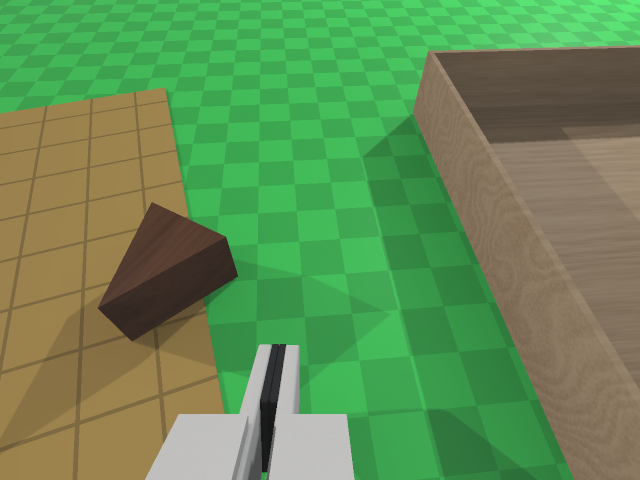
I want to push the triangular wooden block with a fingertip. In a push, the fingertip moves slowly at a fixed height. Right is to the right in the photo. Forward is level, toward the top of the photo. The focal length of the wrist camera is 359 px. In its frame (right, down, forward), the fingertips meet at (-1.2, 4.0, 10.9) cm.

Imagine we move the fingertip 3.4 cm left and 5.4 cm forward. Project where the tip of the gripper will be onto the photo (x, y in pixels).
(203, 232)

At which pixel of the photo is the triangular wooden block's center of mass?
(172, 266)

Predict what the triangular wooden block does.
It slides, and turns counterclockwise by about 40° (seen from above).
